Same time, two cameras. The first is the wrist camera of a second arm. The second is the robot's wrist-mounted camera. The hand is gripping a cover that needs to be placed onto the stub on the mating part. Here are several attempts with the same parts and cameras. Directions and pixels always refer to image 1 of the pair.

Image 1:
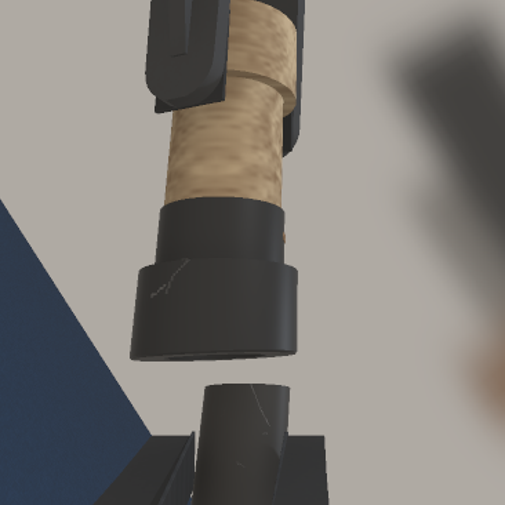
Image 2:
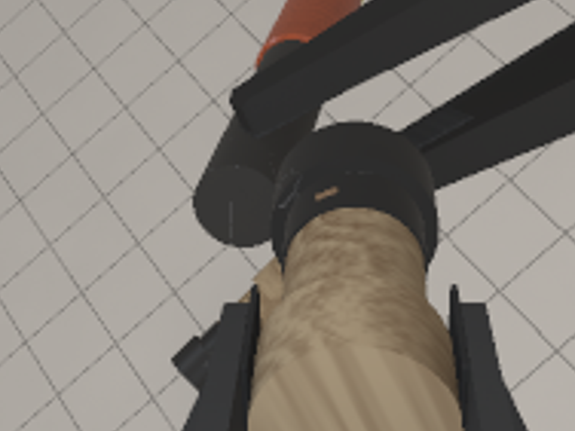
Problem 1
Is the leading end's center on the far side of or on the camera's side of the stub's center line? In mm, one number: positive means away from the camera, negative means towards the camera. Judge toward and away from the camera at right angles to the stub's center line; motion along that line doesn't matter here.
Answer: -20.5
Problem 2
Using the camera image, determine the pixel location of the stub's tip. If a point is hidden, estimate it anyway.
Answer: (248, 387)
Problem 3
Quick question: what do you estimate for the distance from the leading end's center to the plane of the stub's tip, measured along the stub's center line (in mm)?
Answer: 2.7 mm

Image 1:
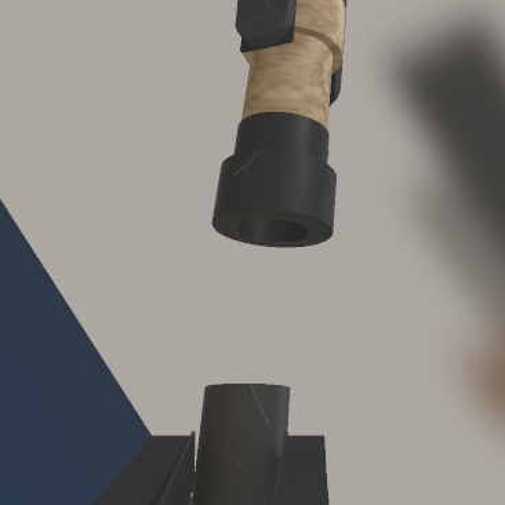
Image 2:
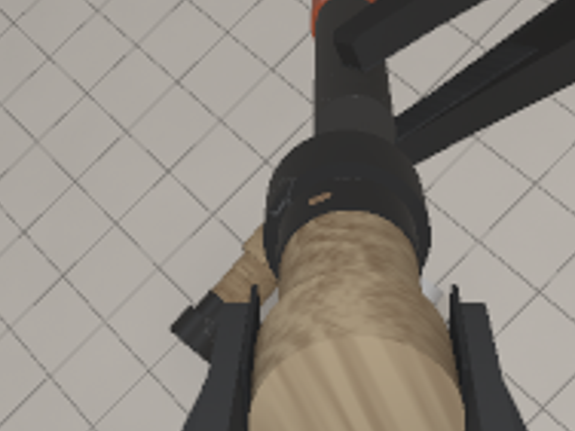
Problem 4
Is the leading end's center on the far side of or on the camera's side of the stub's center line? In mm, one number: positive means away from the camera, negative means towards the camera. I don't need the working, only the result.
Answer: 1.3
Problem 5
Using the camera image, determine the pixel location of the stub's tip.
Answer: (248, 387)
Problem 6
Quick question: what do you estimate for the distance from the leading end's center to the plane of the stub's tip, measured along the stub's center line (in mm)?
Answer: 32.2 mm

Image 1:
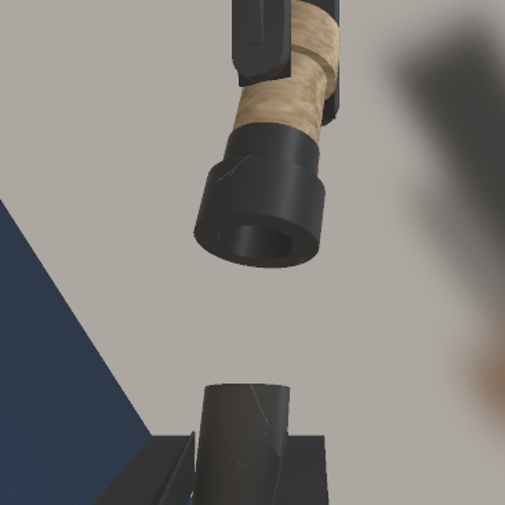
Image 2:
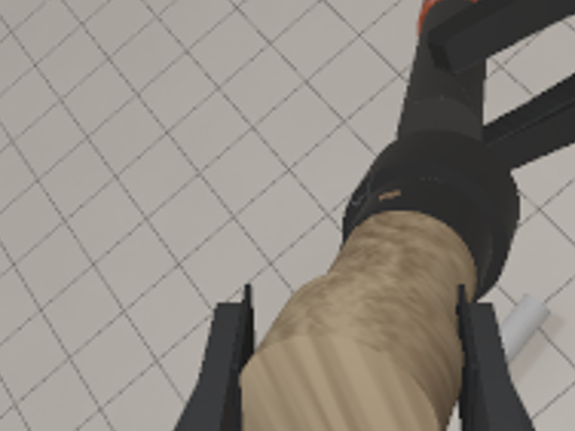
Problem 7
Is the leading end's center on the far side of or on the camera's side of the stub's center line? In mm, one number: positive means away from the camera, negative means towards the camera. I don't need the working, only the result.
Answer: -2.0
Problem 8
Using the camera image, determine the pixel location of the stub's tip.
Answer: (248, 387)
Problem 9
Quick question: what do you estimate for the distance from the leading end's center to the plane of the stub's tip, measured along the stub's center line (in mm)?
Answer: 28.1 mm

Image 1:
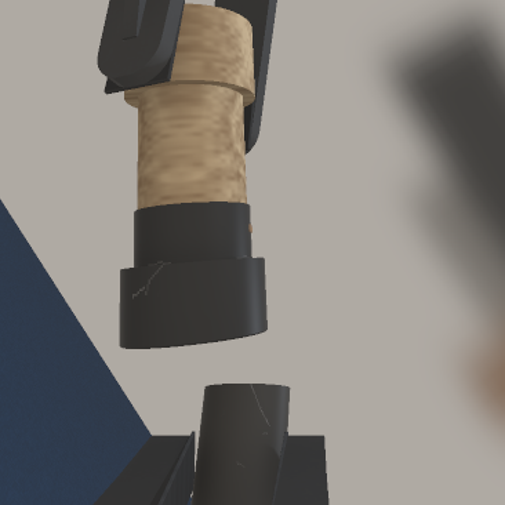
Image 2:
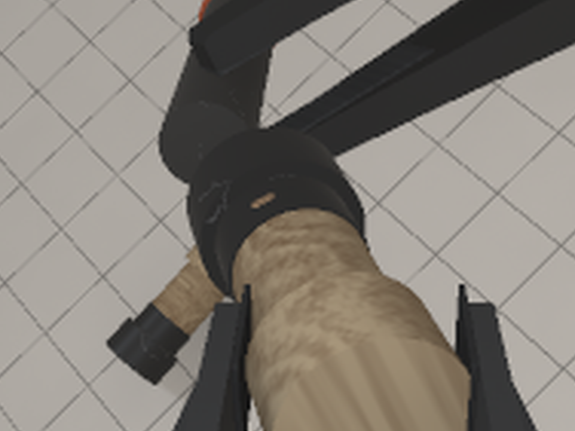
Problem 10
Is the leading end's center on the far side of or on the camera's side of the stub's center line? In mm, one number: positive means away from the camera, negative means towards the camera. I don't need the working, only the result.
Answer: -5.8
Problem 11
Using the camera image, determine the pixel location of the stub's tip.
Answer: (248, 387)
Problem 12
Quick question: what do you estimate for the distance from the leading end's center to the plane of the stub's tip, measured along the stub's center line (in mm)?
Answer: 8.0 mm
